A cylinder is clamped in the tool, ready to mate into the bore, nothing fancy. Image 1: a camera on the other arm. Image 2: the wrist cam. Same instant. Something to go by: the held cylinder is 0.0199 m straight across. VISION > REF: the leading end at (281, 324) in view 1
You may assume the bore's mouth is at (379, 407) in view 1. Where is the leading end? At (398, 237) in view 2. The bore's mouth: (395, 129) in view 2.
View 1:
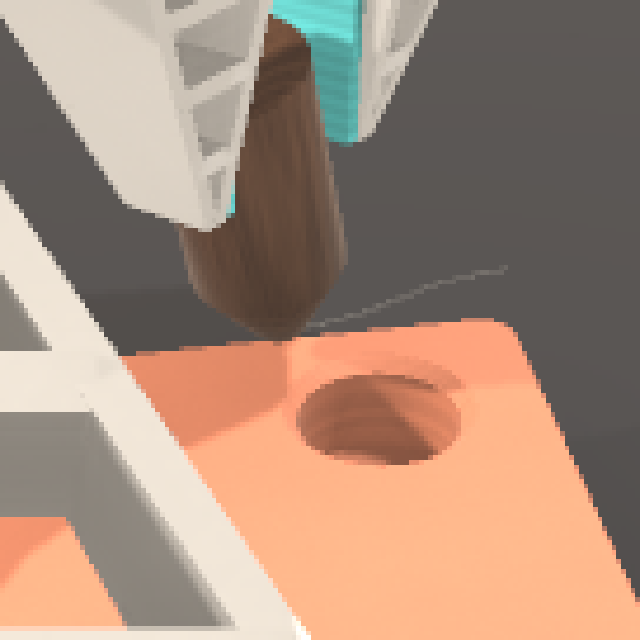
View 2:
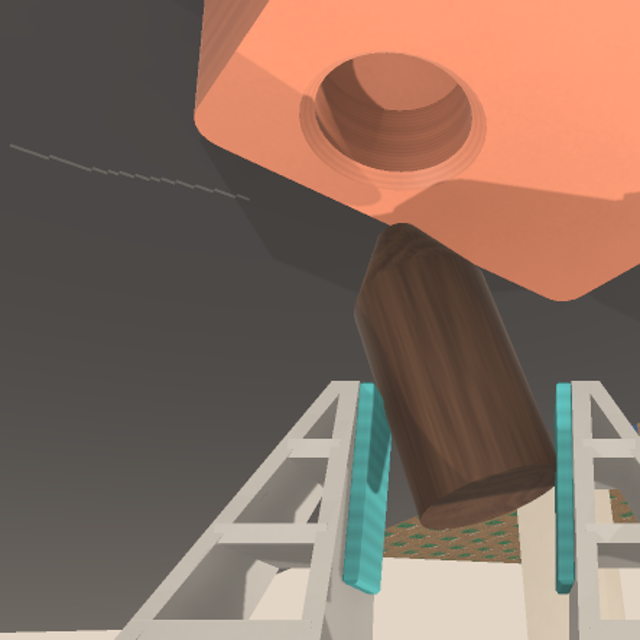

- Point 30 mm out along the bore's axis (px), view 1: (381, 200)
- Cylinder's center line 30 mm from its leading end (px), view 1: (244, 155)
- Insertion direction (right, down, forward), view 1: [0.10, 0.83, 0.55]
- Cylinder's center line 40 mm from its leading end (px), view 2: (483, 471)
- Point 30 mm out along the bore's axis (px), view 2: (401, 331)
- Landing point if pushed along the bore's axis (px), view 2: (397, 212)
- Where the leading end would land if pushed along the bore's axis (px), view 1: (281, 354)
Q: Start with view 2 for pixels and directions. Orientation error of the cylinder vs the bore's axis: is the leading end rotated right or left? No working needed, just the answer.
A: Left
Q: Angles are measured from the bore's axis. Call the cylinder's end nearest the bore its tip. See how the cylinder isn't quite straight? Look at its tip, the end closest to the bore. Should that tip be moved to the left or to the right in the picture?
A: Right
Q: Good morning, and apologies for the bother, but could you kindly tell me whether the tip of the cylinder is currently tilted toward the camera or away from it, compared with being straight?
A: Away
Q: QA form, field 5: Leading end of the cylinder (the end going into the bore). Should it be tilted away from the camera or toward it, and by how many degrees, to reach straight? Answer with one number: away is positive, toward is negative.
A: -4°
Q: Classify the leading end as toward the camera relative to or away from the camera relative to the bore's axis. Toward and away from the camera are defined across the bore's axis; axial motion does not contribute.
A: Away
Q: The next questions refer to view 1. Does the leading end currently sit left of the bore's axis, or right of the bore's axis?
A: Left
